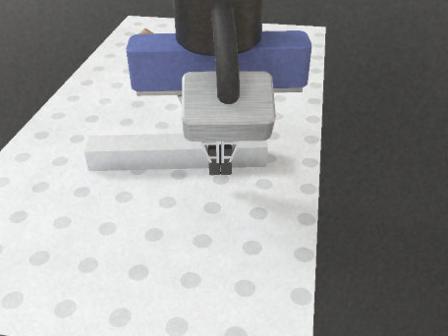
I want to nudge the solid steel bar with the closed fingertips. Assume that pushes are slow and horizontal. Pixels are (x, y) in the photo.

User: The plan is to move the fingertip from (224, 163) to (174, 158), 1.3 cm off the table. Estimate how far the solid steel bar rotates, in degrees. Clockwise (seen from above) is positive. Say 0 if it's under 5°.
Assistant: 0
